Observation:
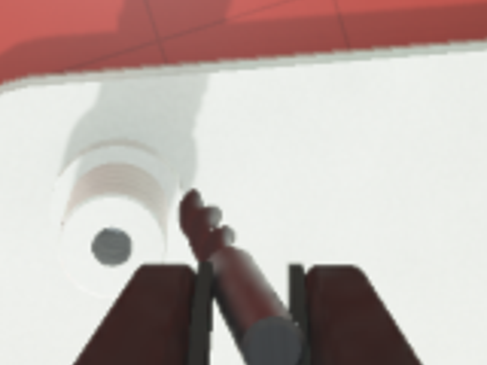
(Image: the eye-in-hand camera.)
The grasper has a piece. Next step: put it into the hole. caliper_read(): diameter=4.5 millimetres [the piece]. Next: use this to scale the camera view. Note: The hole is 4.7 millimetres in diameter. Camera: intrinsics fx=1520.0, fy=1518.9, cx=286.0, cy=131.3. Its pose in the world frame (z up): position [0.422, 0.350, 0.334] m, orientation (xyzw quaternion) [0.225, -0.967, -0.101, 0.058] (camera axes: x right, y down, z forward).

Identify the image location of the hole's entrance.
(112, 247)

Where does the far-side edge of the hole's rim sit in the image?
(110, 266)

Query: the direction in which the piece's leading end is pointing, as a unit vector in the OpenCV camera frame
[-0.15, -0.12, 0.98]

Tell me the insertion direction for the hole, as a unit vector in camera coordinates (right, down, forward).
[-0.07, -0.22, 0.97]

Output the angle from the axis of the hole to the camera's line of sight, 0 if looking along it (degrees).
17°

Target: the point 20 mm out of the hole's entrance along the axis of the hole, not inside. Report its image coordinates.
(103, 305)

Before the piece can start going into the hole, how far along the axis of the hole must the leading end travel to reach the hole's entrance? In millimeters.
15 mm

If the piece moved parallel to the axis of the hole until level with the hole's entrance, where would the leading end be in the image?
(193, 173)

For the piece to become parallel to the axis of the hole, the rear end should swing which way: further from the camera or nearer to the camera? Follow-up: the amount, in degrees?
Further, 6°

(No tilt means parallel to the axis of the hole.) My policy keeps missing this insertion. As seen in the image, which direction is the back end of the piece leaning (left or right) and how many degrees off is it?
Right, 5 degrees

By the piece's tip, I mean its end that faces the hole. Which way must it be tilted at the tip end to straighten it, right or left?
right

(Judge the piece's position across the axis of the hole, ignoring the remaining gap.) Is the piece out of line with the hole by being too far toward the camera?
Yes

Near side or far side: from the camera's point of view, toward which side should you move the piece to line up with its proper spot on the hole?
Far side

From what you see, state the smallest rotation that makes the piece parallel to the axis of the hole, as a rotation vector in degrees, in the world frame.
[-8, 2, 0]

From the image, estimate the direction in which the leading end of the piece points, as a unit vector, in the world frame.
[0.03, 0.13, -0.99]
